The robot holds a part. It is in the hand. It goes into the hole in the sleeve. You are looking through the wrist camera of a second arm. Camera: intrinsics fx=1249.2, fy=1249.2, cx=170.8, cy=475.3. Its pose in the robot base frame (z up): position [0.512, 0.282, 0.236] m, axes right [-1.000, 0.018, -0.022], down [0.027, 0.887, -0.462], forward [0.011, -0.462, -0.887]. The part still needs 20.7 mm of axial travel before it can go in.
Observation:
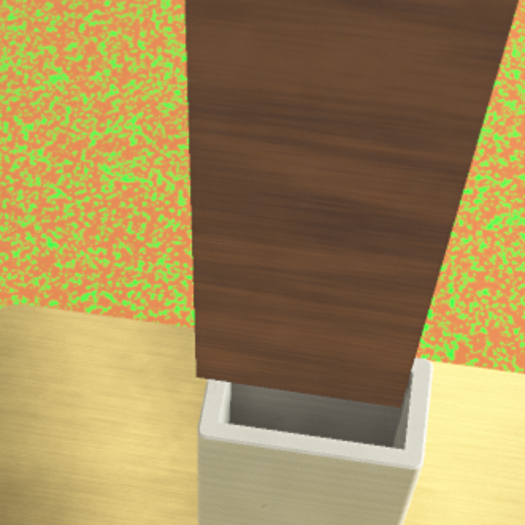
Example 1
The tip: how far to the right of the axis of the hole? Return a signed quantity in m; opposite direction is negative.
-0.0029

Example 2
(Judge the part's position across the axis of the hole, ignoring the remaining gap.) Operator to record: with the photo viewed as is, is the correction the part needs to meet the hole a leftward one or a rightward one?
Rightward

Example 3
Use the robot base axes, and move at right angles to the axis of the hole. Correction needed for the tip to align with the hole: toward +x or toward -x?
-x

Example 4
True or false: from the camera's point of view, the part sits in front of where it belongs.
True

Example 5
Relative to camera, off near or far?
Near

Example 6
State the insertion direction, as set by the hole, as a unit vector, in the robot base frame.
[0.00, 0.00, -1.00]

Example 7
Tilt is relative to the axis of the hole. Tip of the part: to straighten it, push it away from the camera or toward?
Toward

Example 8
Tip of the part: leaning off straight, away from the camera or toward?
Away

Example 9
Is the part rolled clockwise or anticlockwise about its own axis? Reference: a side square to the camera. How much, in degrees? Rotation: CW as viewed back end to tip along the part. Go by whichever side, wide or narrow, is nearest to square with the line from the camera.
Clockwise, 2 deg

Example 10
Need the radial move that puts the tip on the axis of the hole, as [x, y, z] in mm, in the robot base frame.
[-3.8, -4.1, 0.0]

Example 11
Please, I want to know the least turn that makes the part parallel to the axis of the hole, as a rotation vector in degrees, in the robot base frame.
[3, -1, 0]

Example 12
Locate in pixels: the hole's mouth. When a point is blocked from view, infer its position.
[316, 397]

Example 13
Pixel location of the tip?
[304, 349]

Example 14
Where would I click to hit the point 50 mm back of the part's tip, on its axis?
[332, 126]

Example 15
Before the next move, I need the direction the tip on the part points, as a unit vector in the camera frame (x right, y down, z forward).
[0.03, 0.41, 0.91]

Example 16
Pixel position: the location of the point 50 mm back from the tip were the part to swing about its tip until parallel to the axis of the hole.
[336, 108]

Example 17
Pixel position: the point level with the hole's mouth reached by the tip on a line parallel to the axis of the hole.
[295, 419]
